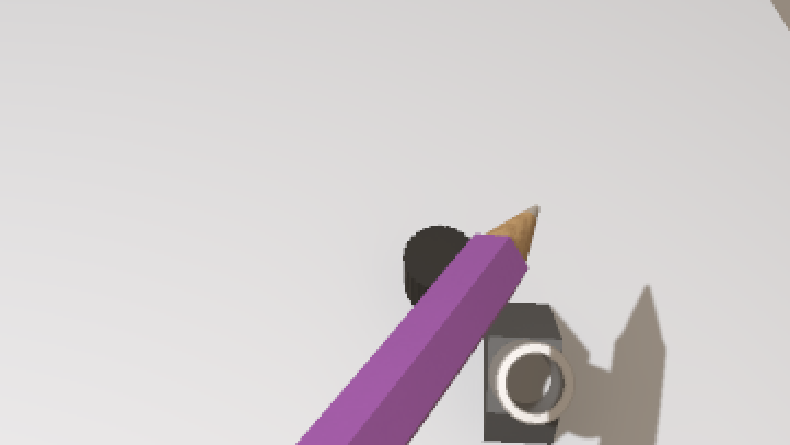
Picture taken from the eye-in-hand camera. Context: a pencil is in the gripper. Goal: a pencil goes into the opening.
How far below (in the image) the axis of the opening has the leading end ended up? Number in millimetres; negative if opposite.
-30.4

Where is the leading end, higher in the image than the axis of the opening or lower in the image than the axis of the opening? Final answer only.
higher

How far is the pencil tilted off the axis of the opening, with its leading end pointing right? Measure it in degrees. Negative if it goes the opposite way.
18

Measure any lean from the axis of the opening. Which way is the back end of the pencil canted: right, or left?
It's canted left.

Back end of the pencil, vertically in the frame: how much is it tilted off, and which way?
25°, down

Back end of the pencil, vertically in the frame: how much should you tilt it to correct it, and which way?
25°, up

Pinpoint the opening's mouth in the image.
(535, 383)

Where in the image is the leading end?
(536, 207)

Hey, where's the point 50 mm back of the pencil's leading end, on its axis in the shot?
(442, 332)

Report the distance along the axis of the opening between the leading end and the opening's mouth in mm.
Unclear when looking along the axis: about 19 to 43 mm. A look from the side would help.

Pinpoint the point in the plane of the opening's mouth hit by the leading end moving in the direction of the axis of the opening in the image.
(524, 221)
